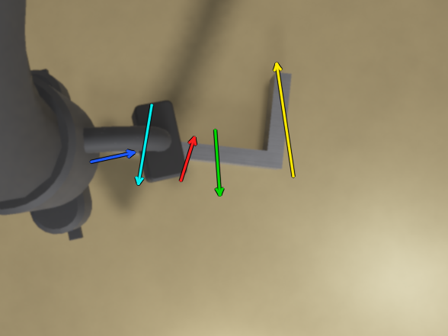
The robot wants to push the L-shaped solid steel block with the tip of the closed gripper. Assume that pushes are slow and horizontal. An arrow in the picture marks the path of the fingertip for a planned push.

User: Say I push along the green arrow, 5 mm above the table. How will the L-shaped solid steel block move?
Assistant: It slides along with almost no turn.
